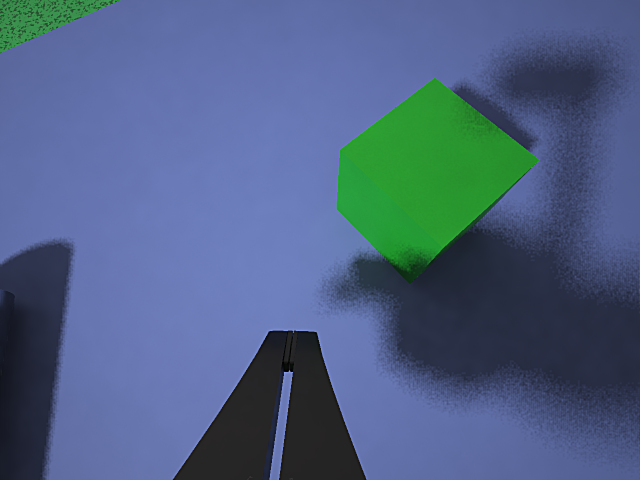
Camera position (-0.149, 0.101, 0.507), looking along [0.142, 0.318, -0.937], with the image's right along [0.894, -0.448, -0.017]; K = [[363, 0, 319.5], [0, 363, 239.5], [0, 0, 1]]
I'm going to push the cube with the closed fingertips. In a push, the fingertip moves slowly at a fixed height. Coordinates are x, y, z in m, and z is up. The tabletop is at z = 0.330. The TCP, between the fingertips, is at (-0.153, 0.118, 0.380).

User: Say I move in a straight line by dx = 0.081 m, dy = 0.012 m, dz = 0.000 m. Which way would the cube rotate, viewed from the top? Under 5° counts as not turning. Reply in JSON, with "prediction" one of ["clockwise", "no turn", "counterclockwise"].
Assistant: {"prediction": "counterclockwise"}

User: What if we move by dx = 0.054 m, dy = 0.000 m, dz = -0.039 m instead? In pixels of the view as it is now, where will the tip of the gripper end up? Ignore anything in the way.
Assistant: (407, 289)

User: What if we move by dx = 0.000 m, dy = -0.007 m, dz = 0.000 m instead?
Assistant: (302, 354)

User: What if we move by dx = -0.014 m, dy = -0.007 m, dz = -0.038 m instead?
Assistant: (277, 374)
